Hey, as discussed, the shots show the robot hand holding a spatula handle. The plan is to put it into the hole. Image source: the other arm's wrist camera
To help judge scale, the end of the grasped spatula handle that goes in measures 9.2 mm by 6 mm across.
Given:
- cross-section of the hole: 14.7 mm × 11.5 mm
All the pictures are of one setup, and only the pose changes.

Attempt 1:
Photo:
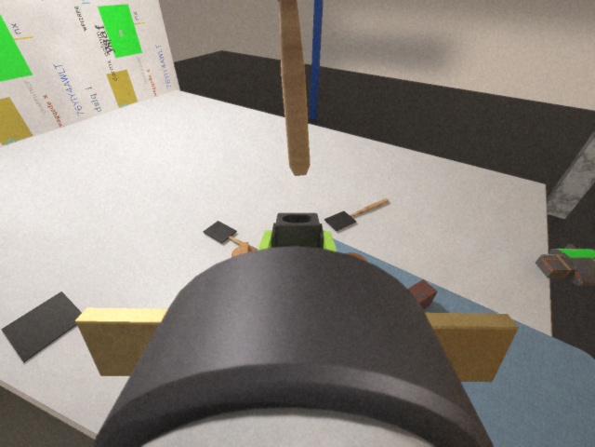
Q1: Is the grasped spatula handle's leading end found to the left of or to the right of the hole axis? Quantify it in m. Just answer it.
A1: Right, 0.001 m
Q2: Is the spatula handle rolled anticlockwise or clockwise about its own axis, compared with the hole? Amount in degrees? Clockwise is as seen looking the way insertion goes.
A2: Clockwise, 1.1 deg
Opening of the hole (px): (297, 218)
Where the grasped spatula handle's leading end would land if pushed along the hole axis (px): (299, 221)
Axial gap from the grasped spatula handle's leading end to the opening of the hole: 0.022 m

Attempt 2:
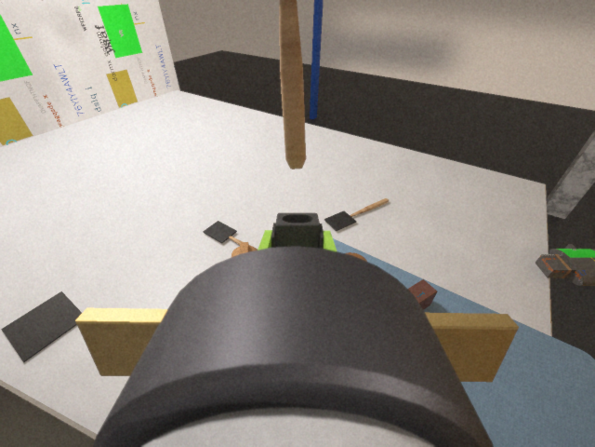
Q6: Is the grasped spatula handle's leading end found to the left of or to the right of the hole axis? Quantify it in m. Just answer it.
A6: Left, 0.001 m
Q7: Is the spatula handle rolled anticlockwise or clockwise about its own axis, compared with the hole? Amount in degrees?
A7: Anticlockwise, 2.6 deg
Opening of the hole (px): (297, 218)
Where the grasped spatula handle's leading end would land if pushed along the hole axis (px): (296, 217)
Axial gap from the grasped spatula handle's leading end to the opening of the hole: 0.024 m

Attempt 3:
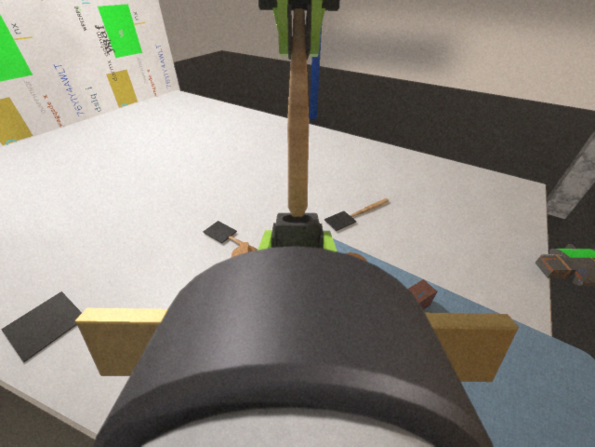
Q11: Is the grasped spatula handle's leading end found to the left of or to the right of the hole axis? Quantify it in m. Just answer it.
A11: 0.000 m
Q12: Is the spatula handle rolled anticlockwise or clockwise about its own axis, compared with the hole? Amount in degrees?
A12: 0.0 deg
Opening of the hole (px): (297, 218)
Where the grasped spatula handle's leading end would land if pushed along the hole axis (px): (297, 218)
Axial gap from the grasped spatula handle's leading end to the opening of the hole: 0.002 m

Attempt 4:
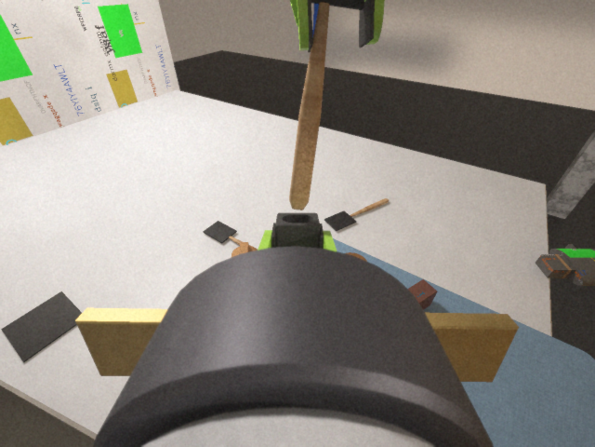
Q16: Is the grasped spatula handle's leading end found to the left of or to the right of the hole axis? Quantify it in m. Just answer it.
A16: 0.000 m
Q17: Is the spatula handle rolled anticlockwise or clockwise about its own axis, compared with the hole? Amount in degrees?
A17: Clockwise, 1.0 deg
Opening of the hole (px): (297, 218)
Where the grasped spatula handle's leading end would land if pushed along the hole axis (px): (297, 219)
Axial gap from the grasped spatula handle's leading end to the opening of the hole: 0.005 m

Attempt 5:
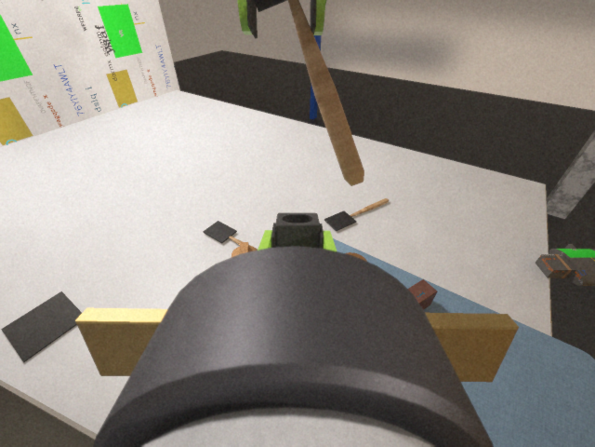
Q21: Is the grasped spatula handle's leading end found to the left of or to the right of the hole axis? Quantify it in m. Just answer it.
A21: Right, 0.026 m
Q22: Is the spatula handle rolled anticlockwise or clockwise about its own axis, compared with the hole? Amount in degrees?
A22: 0.0 deg
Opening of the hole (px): (297, 218)
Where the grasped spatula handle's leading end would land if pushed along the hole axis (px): (354, 224)
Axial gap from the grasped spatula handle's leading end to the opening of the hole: 0.019 m

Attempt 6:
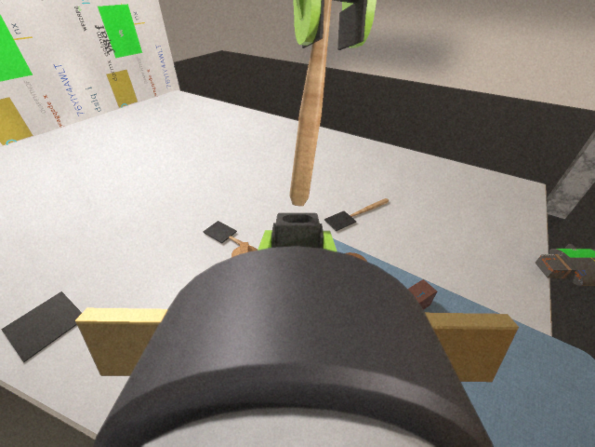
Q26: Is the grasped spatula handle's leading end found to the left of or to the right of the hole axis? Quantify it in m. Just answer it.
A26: 0.000 m
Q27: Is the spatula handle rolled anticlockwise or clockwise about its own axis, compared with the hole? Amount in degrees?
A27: Clockwise, 3.1 deg
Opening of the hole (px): (297, 218)
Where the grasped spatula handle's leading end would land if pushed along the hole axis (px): (297, 217)
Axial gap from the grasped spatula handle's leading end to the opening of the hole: 0.006 m

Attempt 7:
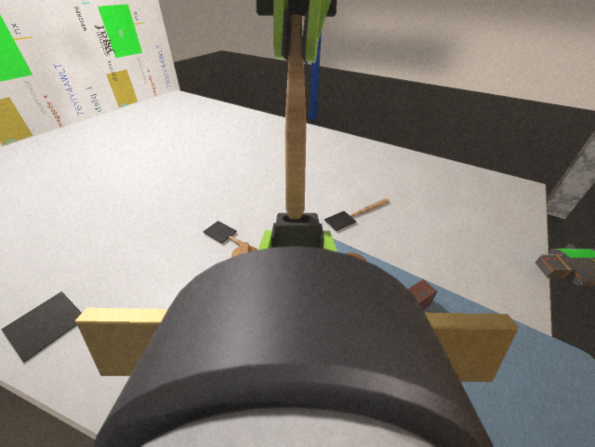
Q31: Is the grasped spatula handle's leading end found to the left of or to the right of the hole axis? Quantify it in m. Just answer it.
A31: Left, 0.001 m
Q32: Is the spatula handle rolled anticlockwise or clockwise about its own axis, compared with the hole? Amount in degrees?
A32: 0.0 deg
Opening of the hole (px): (297, 218)
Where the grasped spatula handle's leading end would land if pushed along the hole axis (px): (295, 217)
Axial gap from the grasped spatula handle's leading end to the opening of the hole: 0.000 m

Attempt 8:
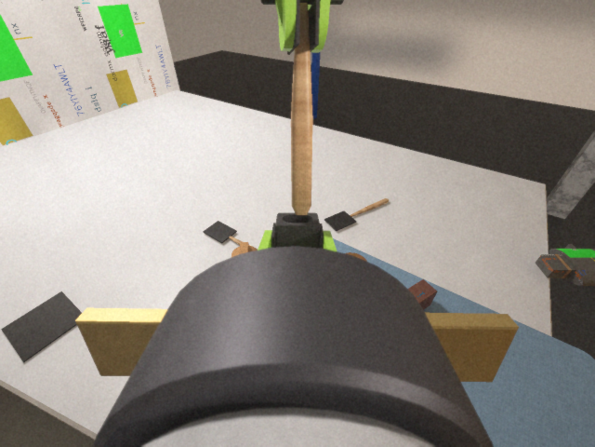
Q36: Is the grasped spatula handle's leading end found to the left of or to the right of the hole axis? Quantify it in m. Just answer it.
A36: Right, 0.002 m
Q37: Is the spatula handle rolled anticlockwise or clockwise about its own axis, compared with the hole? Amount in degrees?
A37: 0.0 deg
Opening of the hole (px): (297, 218)
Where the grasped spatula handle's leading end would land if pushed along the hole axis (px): (301, 220)
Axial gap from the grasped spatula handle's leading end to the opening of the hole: 0.003 m
